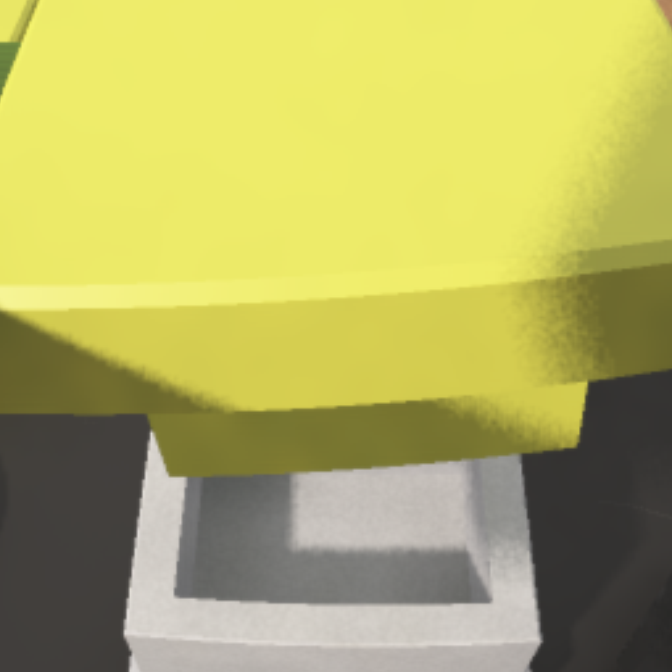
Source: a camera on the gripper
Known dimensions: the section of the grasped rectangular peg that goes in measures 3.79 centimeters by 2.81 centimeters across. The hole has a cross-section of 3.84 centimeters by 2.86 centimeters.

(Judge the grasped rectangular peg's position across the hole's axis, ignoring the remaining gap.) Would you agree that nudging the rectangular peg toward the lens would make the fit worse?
Yes
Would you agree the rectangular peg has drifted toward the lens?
Yes
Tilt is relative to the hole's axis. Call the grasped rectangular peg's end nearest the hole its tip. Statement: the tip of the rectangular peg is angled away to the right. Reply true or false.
true
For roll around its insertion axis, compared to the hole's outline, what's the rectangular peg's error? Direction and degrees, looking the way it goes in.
Counterclockwise 2°
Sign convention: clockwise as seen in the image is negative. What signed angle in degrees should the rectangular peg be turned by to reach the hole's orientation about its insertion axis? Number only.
-2
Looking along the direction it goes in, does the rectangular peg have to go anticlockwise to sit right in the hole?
No
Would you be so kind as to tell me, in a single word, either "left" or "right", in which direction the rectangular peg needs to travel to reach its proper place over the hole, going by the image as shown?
left
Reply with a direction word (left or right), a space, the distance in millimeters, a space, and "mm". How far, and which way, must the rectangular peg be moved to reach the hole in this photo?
left 2.5 mm
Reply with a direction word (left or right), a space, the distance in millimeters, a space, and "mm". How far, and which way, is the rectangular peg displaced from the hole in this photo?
right 2.5 mm
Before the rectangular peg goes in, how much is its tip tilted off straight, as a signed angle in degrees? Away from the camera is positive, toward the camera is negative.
-3°
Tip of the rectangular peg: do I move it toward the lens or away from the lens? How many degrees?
Away from the lens, 3°
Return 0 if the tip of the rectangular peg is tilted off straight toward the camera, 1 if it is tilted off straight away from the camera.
0
